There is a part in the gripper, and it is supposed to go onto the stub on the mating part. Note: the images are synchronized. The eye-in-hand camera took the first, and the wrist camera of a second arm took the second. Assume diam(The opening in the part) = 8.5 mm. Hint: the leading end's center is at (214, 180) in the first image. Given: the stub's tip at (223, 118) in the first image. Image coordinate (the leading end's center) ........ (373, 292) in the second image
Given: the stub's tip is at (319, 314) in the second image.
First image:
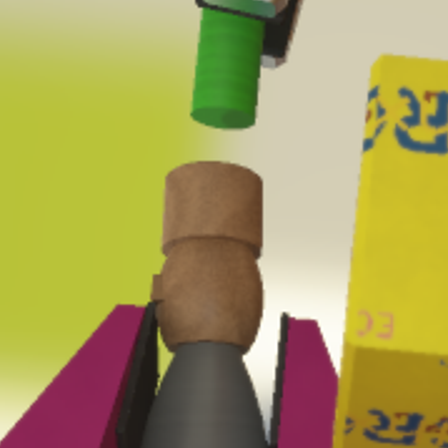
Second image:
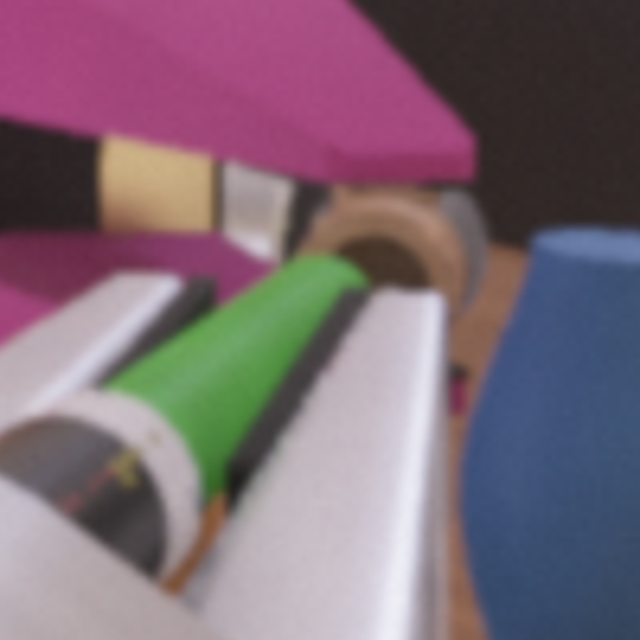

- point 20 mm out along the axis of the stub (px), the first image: (207, 274)
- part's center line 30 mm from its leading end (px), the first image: (206, 416)
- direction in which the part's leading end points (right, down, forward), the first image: [-0.01, -0.95, 0.32]
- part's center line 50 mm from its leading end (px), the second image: (402, 244)
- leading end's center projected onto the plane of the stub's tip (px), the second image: (354, 309)
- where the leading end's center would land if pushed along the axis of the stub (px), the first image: (220, 124)

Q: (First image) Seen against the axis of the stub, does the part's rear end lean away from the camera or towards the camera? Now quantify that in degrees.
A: towards, 8°

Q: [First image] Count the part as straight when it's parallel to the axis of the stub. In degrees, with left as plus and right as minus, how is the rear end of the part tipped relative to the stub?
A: -3°

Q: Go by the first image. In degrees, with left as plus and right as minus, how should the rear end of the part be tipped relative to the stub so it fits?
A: +3°

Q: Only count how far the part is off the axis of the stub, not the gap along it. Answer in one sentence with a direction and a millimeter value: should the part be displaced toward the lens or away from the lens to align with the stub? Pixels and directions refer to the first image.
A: It should be displaced 2.5 mm toward the lens.
